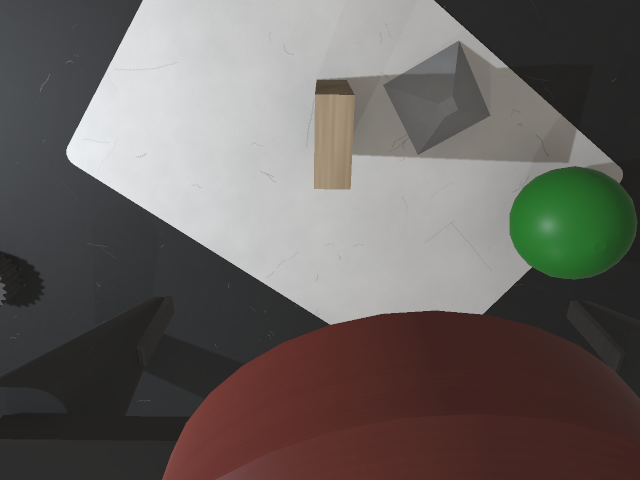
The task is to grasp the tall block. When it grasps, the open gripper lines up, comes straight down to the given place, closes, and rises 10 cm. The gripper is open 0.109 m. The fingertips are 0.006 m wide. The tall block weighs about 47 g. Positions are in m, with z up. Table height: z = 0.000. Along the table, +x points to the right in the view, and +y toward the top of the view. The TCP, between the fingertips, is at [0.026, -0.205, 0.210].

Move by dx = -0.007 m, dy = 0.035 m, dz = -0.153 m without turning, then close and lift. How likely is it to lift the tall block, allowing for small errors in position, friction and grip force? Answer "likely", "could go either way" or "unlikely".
likely

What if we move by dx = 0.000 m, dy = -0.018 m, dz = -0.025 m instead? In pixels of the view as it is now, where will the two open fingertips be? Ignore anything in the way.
[201, 310] and [520, 313]

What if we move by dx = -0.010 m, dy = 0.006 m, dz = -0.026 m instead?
[162, 244] and [500, 247]
